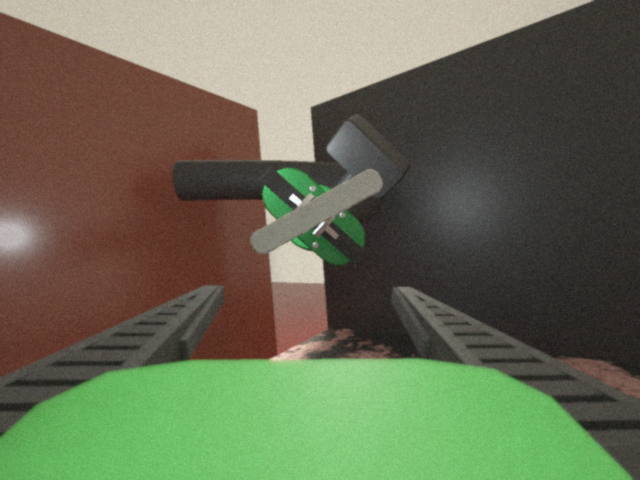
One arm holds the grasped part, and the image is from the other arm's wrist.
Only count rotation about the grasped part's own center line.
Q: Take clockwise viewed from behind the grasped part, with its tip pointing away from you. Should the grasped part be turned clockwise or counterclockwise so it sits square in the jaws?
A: clockwise
